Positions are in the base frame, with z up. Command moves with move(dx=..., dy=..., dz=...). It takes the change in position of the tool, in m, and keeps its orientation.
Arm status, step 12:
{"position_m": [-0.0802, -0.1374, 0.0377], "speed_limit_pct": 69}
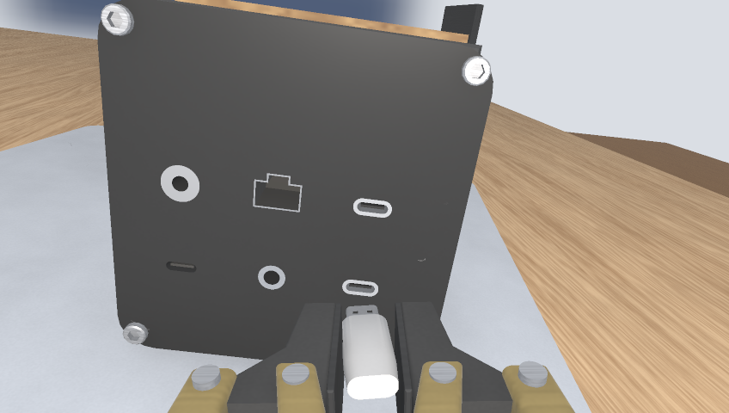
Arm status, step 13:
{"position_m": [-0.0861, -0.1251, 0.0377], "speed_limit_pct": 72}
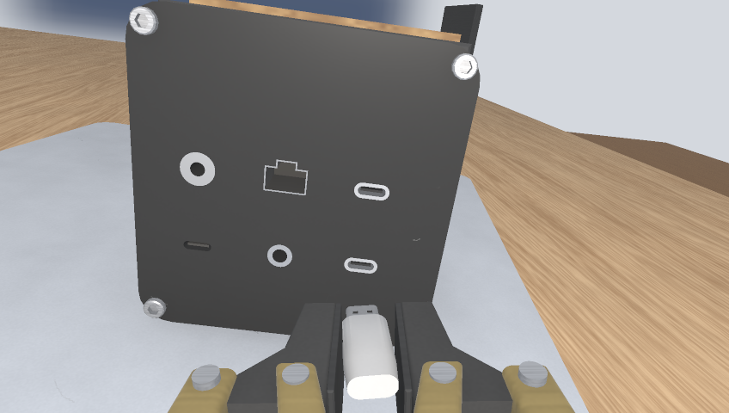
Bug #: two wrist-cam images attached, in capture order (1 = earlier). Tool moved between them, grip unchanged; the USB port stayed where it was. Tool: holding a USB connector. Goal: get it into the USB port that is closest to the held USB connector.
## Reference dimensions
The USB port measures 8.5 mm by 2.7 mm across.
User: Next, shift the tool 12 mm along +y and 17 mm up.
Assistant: move(dx=0.0000, dy=0.0120, dz=0.0170)
